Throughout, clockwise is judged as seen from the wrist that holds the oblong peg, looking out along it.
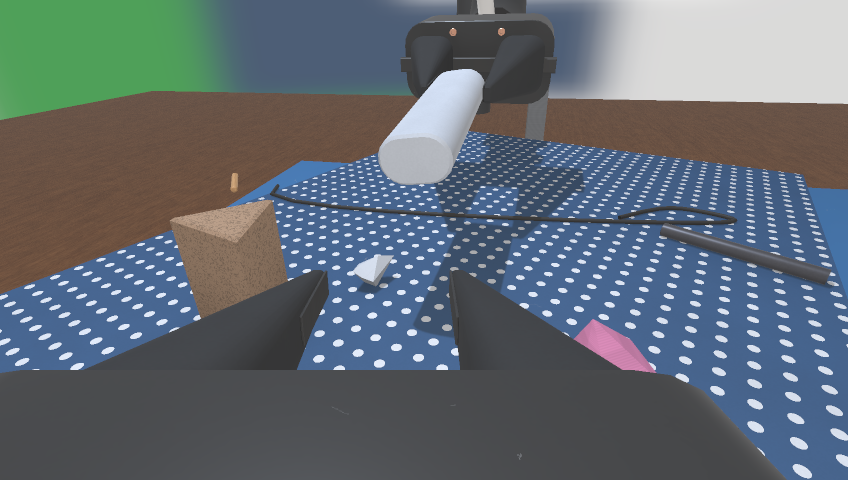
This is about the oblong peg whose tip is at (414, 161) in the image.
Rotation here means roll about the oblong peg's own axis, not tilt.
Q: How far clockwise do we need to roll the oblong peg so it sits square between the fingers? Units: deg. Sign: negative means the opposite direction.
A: -7.6
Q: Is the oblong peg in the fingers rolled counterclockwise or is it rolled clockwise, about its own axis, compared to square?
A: Clockwise
